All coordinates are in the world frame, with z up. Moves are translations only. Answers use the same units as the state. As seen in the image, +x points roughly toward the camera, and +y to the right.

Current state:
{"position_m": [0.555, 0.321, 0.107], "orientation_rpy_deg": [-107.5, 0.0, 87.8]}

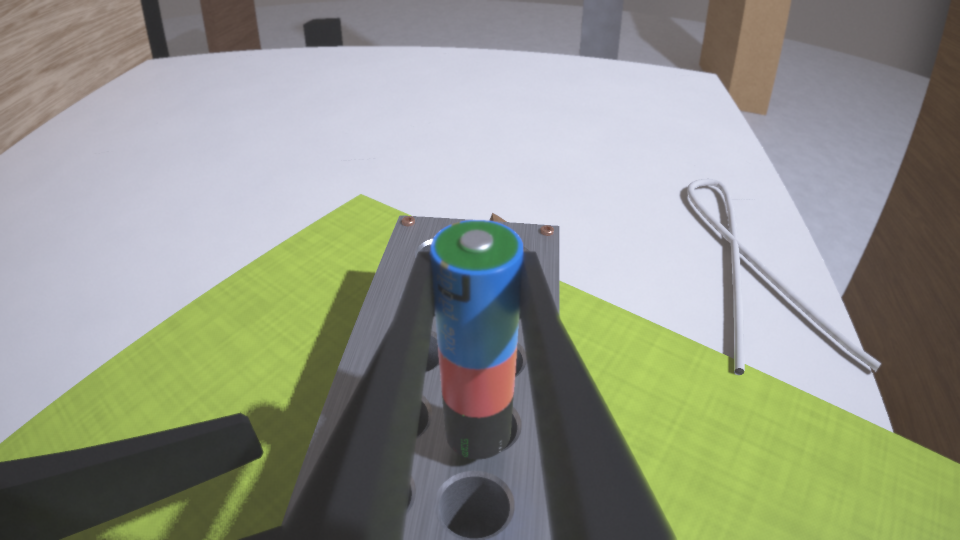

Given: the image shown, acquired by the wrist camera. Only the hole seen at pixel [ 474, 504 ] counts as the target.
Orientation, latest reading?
[-107.5, 0.0, 87.8]
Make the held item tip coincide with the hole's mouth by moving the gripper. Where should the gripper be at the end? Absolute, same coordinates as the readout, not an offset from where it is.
[0.574, 0.319, 0.099]
